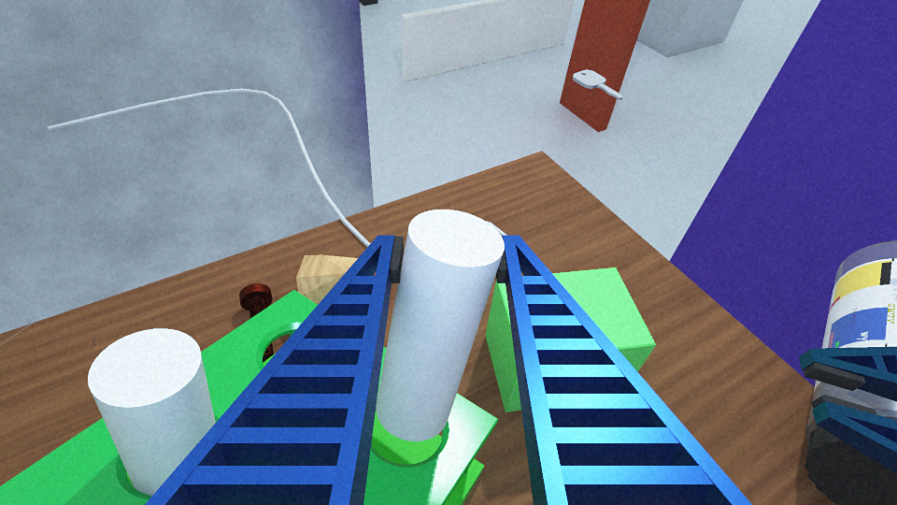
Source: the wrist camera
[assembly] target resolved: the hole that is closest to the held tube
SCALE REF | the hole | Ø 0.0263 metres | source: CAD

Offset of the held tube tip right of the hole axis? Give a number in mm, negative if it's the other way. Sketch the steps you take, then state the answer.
Leading end at (412, 410), hole at (406, 425)
Gap along the axis ≈ 5.7 mm
Pushed straight in, it lands at (410, 419)
Its miss has a component of 2.8 px right
Scale that way ≈ 2.86 px/mm
Offset = 2.8 / 2.86 = 1.0 mm
Final answer: 1.0
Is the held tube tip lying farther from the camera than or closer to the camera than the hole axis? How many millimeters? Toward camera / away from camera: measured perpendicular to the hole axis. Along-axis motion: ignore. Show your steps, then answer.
Leading end at (412, 410), hole at (406, 425)
Gap along the axis ≈ 5.7 mm
Pushed straight in, it lands at (410, 419)
Its miss has a component of 6.7 px farther from the camera
Scale that way ≈ 2.53 px/mm
Offset = 6.7 / 2.53 = 2.6 mm
Final answer: 2.6 mm farther
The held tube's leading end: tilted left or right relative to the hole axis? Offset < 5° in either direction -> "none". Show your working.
Leading end at (412, 410)
50 mm back along its center line: (439, 303)
If it were straight, that would be at (433, 306)
The difference has a component of 5.4 px right
At about 3.51 px/mm, that's 5.4 / 3.51 = 1.5 mm
Its rear end leans asin(1.5 / 50) = 2° that way, so its leading end points left
Final answer: none
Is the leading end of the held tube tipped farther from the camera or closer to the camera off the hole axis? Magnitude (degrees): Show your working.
If it were straight, the held tube would be seen about 35° from end-on
It's seen about 37° from end-on
Its rear end leans 37 - 35 = 2° farther from the camera, so its leading end points closer to the camera
Final answer: 2° closer
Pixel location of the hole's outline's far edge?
(412, 394)
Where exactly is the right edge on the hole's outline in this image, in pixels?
(443, 432)
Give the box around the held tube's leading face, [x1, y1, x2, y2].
[379, 383, 444, 439]
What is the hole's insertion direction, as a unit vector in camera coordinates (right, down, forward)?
[-0.16, 0.78, 0.60]
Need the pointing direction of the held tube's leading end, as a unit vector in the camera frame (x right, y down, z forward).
[-0.20, 0.79, 0.58]
